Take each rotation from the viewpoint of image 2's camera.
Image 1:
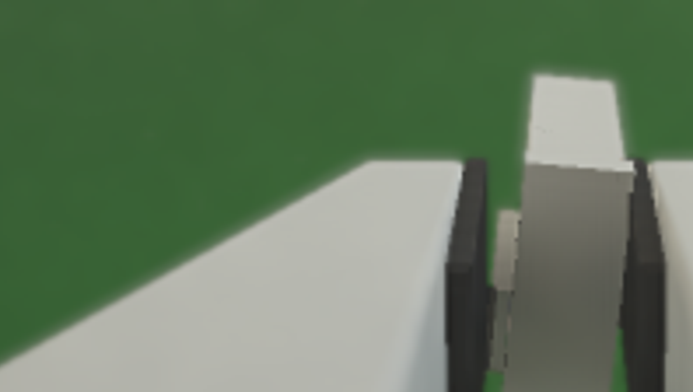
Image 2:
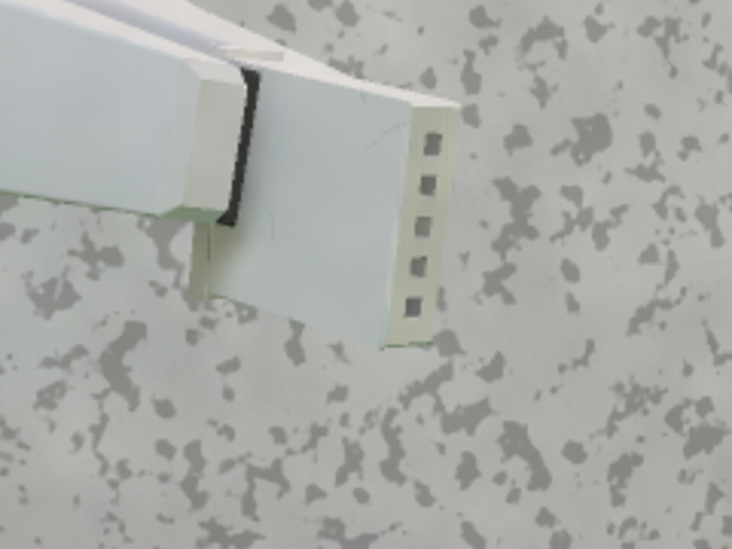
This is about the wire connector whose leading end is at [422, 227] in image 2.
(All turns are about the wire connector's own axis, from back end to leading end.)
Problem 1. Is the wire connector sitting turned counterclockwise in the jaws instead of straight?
Yes
